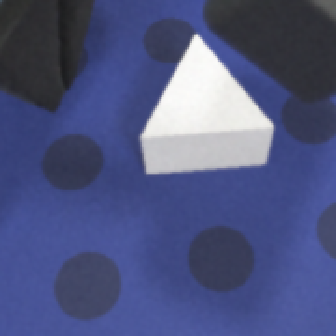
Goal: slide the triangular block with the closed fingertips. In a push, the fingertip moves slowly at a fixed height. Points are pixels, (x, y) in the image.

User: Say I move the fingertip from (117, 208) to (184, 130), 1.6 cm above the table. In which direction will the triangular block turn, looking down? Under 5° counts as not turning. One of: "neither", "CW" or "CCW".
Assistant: CW
